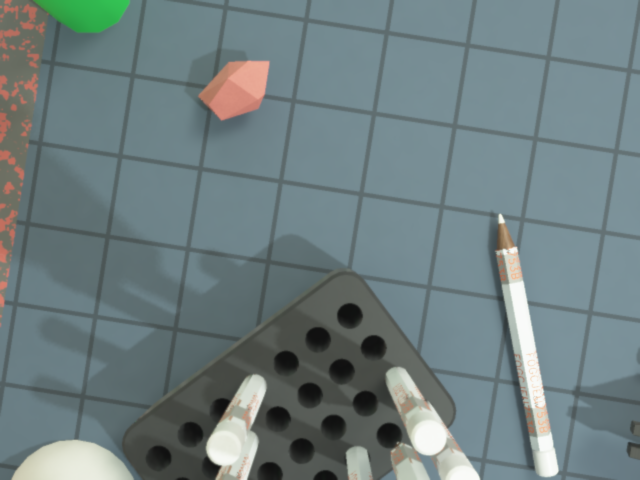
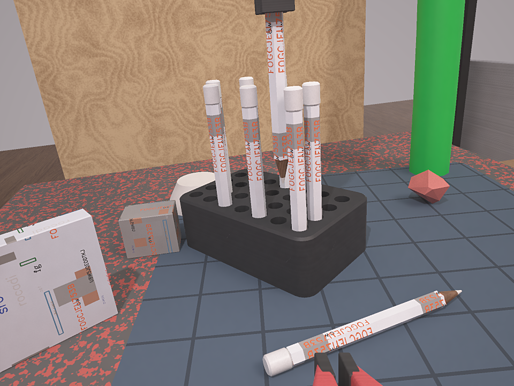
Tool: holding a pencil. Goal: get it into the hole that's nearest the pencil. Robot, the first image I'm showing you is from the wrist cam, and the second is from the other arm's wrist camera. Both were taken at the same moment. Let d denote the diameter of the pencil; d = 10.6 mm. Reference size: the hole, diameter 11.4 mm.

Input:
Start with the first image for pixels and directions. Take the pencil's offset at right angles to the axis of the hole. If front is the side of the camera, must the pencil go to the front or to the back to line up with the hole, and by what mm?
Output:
To the back, 3.9 mm.
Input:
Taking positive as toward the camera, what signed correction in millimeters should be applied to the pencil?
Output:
-3.9 mm
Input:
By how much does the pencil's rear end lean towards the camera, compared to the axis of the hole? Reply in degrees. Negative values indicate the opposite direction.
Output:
0
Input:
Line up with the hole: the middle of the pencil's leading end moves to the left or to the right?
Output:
left
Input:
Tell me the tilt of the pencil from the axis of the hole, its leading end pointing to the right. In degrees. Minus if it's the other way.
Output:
0
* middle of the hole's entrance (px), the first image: (389, 435)
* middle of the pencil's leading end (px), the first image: (398, 443)
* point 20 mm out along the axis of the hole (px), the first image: (394, 449)
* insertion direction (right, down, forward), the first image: [0.01, -0.01, 1.00]
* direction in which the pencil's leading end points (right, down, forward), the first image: [0.00, 0.00, 1.00]
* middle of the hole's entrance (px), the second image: (278, 220)
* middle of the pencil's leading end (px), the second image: (283, 183)
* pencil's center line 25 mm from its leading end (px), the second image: (281, 145)
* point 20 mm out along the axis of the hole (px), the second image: (276, 193)
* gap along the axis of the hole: 26.6 mm
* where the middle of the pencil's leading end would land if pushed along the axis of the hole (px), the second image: (285, 220)
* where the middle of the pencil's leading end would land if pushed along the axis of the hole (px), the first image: (391, 425)
